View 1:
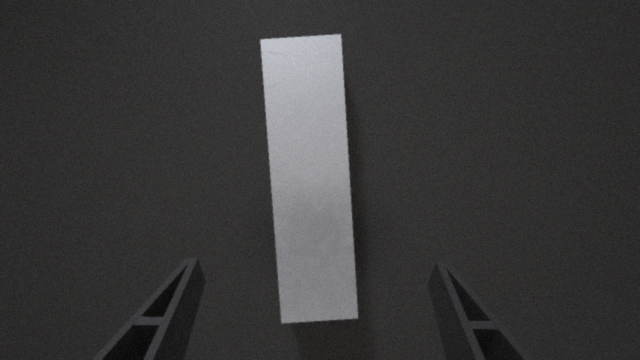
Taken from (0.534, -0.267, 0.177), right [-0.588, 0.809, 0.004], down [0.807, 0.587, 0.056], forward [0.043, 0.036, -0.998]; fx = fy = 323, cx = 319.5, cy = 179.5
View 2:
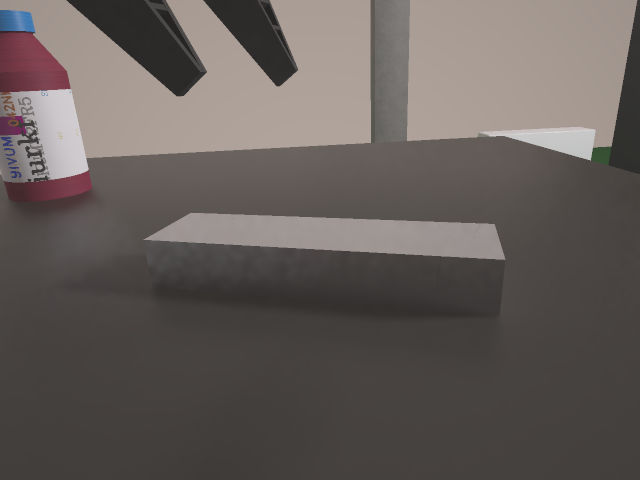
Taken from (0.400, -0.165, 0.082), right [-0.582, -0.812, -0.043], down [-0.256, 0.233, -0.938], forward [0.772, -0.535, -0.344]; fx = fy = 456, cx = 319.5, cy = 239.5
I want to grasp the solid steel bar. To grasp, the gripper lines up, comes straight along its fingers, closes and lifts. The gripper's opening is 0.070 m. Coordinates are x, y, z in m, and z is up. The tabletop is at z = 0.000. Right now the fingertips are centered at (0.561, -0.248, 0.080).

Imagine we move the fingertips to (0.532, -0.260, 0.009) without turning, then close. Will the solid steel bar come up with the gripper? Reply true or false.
true

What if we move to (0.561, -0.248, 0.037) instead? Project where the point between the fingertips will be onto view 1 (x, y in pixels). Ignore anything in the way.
(317, 238)

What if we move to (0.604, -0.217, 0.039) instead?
(316, 358)

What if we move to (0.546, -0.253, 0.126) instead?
(346, 276)
